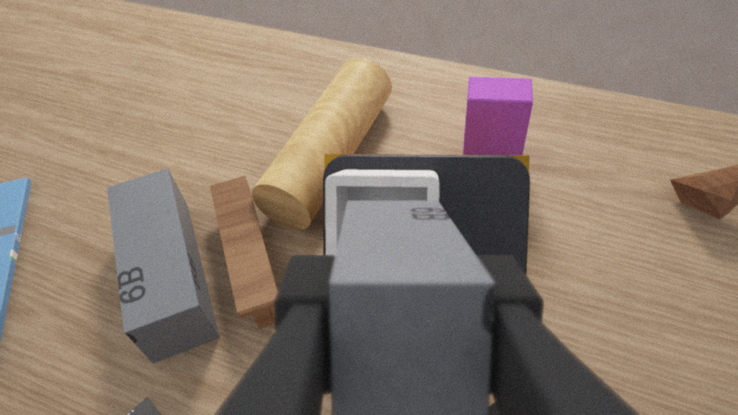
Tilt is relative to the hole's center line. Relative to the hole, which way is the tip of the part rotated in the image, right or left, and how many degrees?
Left, 6 degrees
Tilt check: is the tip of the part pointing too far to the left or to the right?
left
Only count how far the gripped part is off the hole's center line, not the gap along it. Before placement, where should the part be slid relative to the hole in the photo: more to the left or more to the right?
It should be slid more to the left.
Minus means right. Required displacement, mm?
5.0 mm
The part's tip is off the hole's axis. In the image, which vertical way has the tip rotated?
Up
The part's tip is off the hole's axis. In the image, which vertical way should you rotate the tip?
Down
